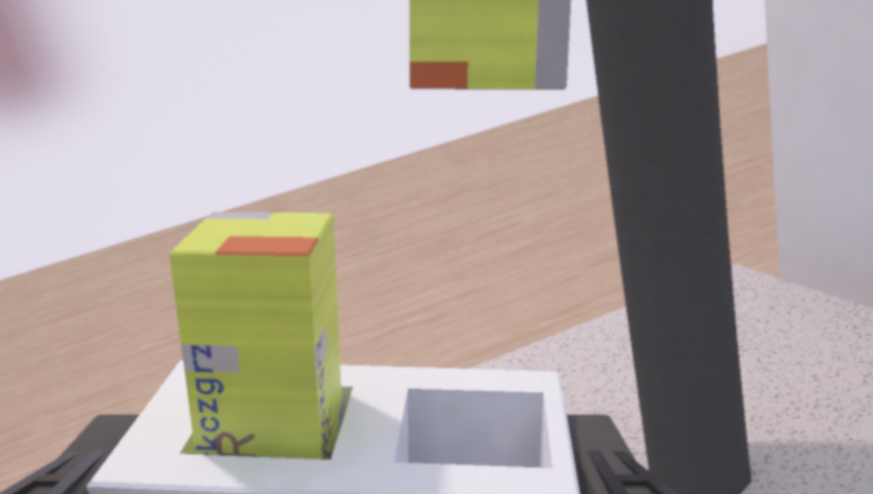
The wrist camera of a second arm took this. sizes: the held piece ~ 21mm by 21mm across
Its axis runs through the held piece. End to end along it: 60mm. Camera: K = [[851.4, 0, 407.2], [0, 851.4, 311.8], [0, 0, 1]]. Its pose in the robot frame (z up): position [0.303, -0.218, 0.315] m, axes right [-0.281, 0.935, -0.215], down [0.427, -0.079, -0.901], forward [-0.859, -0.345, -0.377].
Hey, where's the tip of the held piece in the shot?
(487, 89)

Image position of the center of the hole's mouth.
(474, 424)

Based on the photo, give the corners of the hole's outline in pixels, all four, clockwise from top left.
(407, 388), (543, 392), (552, 468), (393, 462)

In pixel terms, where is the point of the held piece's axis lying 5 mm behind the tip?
(488, 53)

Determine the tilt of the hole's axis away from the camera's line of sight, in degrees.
59

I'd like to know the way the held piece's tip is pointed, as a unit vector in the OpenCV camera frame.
[0.00, 0.97, 0.26]

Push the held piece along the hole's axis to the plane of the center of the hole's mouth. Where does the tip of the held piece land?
(479, 422)

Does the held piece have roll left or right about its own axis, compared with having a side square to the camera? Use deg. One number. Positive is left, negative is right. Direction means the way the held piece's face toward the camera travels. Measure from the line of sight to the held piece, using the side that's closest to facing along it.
0

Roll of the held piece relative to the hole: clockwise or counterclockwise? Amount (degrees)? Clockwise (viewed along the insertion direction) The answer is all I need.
0°

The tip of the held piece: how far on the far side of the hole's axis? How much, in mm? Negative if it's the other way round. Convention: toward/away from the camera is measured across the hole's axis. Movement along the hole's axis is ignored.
0.9

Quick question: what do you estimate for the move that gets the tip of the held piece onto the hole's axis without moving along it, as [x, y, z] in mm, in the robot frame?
[1.0, -0.6, 0.2]

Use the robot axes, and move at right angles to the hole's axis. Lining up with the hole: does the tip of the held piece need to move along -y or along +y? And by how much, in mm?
0.6 mm -y

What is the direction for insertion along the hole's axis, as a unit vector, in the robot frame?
[0.05, -0.20, -0.98]

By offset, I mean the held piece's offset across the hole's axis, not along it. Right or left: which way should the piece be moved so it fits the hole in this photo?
left

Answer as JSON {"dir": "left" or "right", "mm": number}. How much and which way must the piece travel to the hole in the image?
{"dir": "left", "mm": 0.8}

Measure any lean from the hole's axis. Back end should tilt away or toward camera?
toward
